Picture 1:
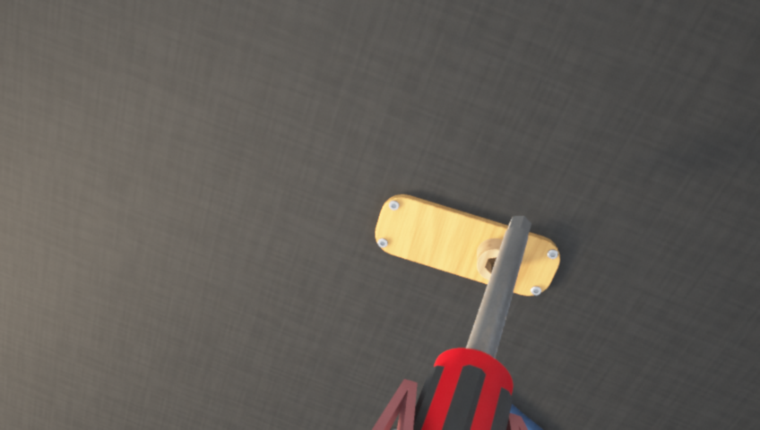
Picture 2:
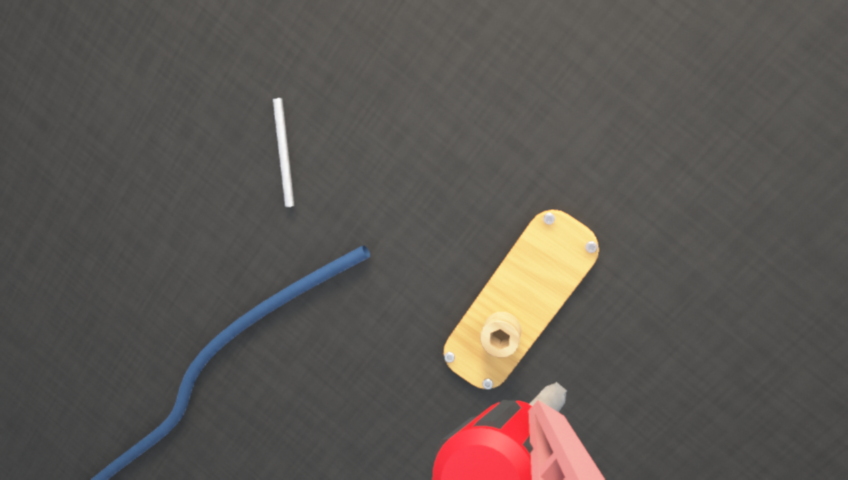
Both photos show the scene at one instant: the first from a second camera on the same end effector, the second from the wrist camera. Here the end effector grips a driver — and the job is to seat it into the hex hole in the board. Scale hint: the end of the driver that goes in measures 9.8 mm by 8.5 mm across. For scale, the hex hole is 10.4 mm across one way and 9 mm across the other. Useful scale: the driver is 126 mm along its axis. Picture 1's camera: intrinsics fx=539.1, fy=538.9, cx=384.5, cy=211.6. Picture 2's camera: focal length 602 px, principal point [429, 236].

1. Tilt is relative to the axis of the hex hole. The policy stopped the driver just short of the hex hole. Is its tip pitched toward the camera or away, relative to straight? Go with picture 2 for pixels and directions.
Its tip is pitched away from the camera.
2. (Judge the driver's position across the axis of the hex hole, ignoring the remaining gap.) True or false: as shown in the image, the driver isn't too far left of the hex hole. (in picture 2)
True
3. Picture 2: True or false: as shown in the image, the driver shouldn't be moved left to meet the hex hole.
False
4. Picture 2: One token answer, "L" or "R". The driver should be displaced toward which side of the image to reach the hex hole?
L
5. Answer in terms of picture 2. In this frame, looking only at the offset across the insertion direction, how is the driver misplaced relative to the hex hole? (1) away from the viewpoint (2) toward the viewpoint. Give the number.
1
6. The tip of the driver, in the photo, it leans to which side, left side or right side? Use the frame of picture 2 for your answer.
right
